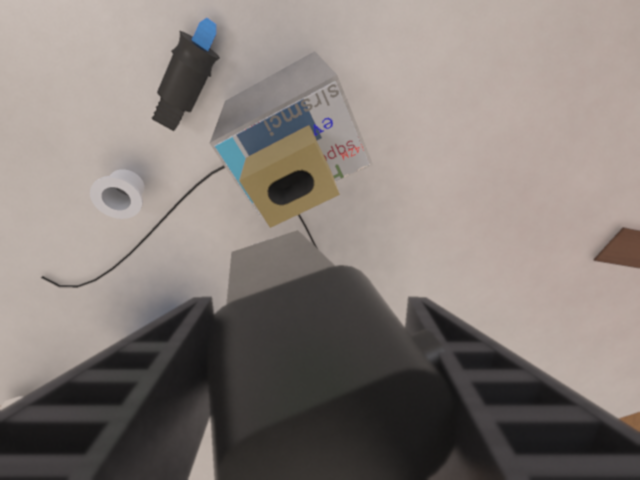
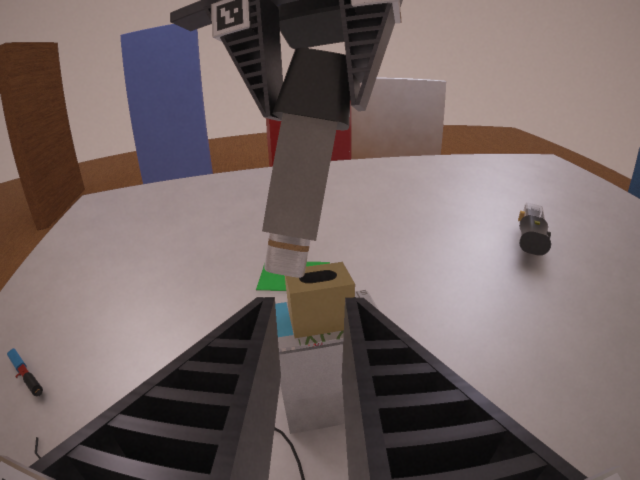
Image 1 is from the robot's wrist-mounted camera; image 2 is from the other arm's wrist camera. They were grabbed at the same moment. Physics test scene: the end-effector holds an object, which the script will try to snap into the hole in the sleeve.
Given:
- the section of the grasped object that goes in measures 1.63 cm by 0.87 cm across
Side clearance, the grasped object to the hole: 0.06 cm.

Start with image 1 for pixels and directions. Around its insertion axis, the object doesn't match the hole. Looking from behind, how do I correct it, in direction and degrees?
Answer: Counter-clockwise by 12.8°
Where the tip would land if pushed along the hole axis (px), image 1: [269, 234]
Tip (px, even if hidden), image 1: [268, 251]
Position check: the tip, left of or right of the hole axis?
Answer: Left
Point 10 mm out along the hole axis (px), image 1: [291, 199]
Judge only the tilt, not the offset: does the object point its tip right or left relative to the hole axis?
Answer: Left
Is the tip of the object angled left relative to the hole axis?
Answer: Yes
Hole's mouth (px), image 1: [290, 188]
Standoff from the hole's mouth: 11.8 mm
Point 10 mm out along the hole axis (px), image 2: [317, 257]
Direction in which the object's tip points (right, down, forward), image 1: [-0.23, -0.19, 0.95]
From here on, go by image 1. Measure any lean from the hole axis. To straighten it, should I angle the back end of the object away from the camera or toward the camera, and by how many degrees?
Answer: Away from the camera, 20.3 degrees
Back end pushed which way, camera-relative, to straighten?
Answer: Away from the camera.
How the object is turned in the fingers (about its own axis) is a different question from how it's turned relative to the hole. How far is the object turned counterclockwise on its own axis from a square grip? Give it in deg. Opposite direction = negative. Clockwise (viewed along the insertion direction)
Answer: 16.1
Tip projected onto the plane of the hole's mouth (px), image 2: [286, 297]
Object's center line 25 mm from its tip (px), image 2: [294, 210]
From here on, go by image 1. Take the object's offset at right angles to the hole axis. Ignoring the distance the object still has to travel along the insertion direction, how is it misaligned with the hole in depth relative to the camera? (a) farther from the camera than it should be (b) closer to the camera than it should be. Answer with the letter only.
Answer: a
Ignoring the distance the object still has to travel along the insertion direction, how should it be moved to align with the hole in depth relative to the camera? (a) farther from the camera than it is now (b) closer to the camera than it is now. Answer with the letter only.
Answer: b
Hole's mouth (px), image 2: [318, 276]
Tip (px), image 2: [284, 272]
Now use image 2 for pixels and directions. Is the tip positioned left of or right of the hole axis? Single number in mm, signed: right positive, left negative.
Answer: -14.3
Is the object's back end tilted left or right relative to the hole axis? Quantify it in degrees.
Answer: 13.9° right
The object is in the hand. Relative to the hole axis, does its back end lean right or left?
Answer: Right
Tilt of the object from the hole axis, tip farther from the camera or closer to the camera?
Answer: Closer
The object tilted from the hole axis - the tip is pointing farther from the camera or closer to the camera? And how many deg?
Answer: 16.4° closer
